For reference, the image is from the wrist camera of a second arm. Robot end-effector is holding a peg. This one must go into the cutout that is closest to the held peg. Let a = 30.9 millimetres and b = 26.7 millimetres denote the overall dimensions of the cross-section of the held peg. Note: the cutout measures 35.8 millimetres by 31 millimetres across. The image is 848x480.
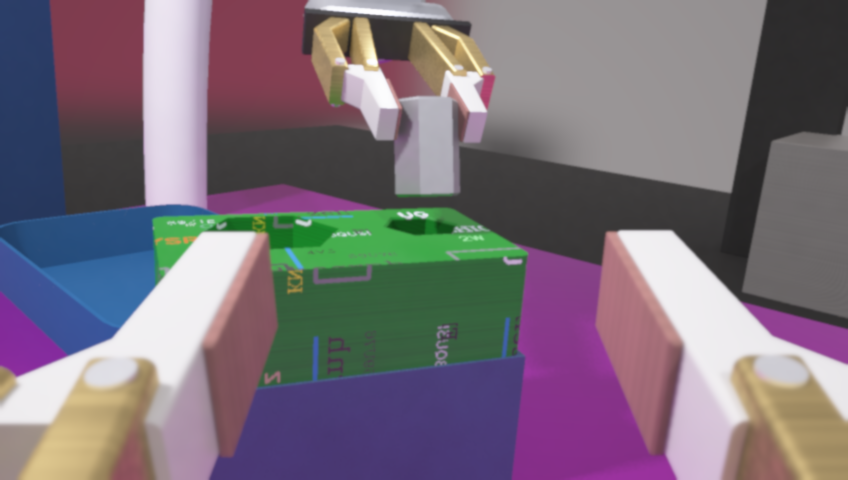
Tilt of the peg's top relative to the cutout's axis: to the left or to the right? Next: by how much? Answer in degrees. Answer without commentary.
left, 5°

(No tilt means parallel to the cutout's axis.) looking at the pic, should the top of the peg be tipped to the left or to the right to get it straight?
right

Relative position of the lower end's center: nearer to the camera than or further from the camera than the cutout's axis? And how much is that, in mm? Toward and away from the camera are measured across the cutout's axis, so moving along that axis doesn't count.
nearer, 6.2 mm

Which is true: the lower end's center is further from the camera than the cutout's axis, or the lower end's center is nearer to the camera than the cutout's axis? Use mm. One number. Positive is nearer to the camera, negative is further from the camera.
+6.2

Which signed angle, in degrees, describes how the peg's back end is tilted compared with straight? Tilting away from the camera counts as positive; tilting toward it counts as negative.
+11°

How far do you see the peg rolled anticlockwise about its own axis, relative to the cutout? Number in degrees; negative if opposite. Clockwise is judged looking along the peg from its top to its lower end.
-6

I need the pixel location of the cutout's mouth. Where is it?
x=421, y=225

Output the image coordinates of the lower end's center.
x=428, y=195

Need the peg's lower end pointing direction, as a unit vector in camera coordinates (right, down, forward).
[0.02, 1.00, 0.08]

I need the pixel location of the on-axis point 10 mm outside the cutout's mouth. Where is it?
x=422, y=204

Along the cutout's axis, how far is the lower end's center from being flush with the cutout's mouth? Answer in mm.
15.7 mm

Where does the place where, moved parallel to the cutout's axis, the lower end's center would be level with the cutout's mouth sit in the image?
x=426, y=228

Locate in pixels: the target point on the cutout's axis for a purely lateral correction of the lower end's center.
x=423, y=192

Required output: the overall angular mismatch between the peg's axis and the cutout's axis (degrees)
12°
